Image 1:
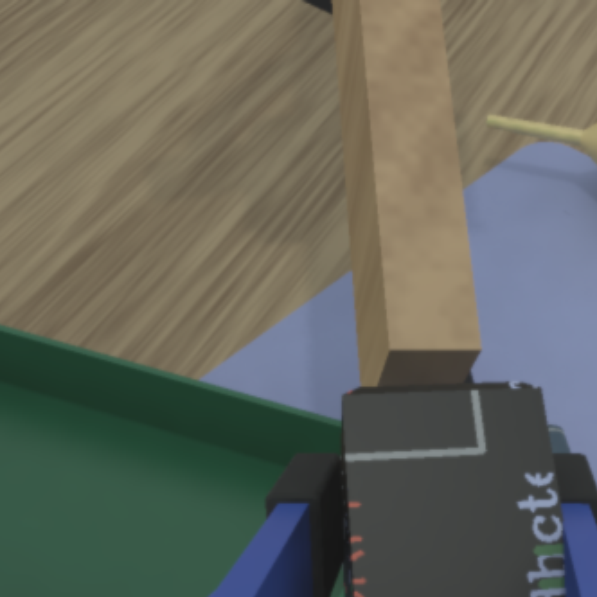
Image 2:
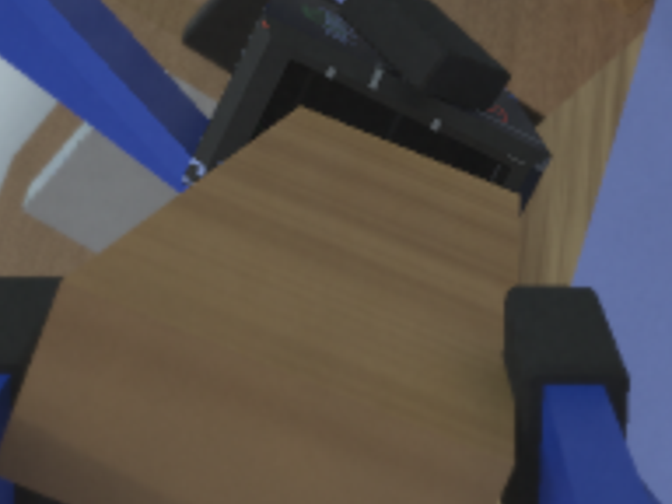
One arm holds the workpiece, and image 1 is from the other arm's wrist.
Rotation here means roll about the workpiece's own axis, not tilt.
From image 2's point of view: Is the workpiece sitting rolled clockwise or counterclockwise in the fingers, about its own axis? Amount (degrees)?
20.7° clockwise

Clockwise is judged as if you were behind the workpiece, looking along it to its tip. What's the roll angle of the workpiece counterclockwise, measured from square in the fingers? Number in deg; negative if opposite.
-20.7

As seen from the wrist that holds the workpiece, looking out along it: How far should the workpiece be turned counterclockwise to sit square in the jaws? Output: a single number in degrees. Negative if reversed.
20.7

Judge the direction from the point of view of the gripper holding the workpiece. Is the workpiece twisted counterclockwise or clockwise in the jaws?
clockwise
